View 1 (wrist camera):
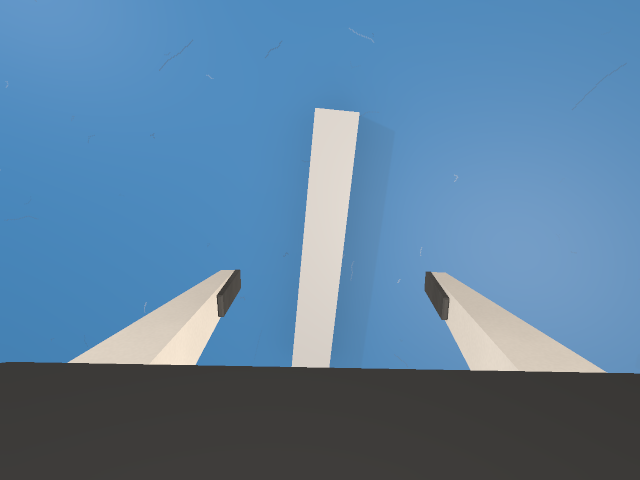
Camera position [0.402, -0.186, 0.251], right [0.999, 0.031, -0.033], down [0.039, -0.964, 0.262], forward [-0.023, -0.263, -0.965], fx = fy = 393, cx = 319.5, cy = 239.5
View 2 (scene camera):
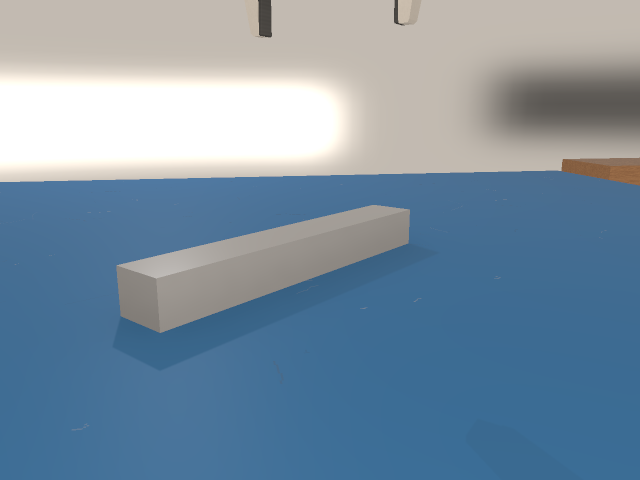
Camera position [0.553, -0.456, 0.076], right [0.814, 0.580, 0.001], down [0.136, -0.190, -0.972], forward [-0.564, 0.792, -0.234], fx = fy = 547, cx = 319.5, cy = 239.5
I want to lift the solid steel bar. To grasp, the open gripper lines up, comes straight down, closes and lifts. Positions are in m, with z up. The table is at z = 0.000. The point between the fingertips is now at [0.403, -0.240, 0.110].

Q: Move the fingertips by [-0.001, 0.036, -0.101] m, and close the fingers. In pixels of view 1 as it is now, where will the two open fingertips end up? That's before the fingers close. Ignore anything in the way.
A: [275, 163] and [391, 164]

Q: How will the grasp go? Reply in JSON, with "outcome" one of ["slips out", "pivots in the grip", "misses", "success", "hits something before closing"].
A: {"outcome": "pivots in the grip"}

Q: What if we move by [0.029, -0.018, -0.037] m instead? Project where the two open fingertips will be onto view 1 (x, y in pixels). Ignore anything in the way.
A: [319, 289] and [465, 291]

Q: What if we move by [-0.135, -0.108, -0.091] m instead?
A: [78, 370] and [179, 372]

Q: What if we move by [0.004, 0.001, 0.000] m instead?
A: [251, 277] and [435, 279]

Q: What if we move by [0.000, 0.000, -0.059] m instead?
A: [266, 238] and [399, 239]
